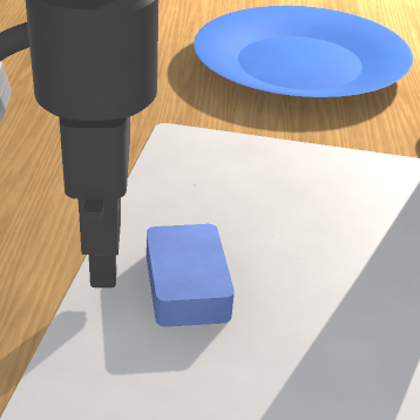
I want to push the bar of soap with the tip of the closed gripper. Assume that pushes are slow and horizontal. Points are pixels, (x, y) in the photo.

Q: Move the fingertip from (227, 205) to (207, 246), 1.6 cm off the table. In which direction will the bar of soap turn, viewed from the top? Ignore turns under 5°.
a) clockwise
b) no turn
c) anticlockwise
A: b
